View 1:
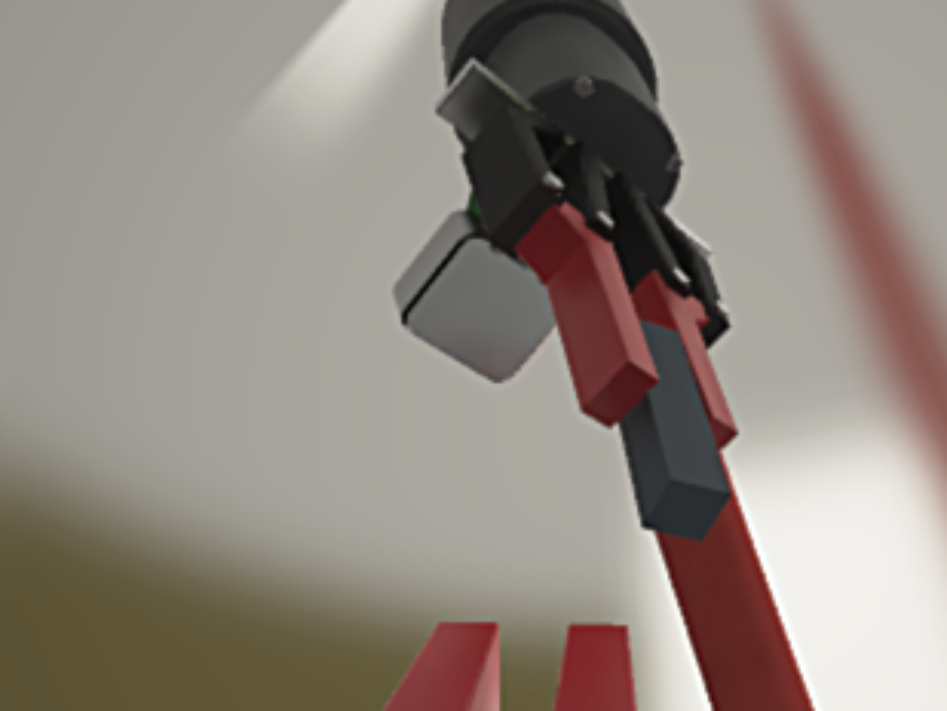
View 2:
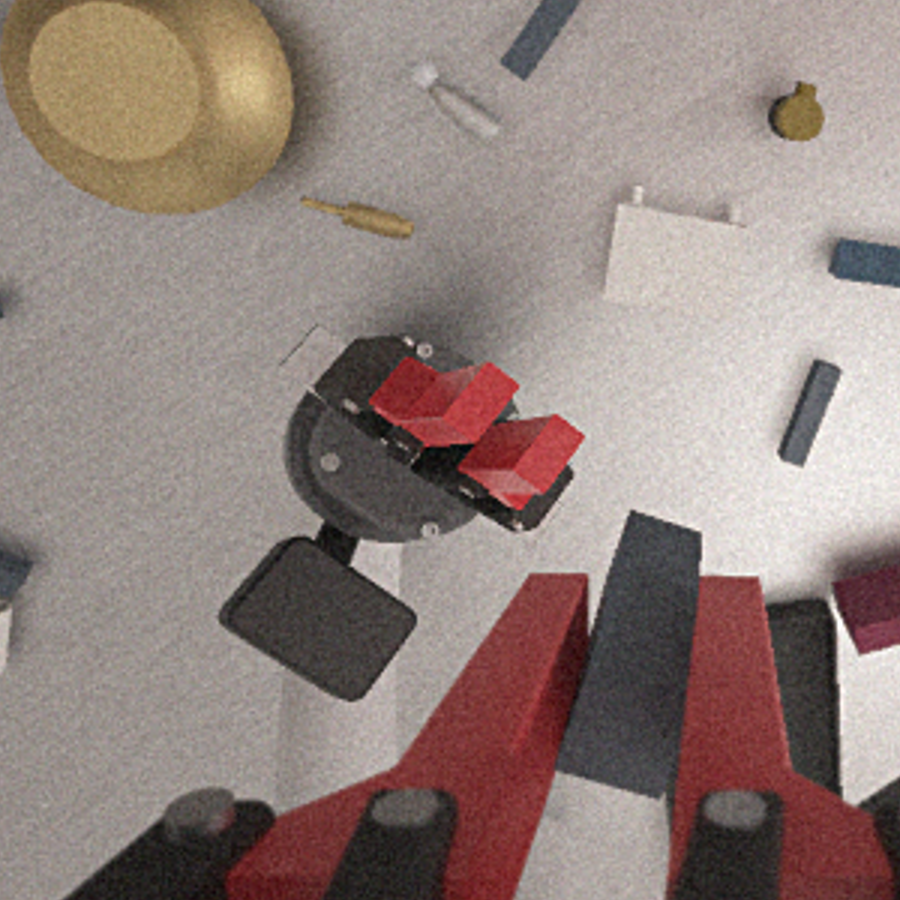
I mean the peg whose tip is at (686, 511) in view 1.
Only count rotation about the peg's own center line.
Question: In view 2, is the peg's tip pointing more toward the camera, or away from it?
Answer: away
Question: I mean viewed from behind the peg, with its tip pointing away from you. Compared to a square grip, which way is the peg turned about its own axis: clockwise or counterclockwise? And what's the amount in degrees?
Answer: clockwise, 18°
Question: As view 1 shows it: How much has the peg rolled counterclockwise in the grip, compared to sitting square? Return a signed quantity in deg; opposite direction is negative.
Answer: +18
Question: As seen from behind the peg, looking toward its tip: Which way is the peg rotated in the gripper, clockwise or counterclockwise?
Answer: clockwise
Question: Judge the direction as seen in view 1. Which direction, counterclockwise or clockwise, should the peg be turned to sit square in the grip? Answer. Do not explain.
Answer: clockwise
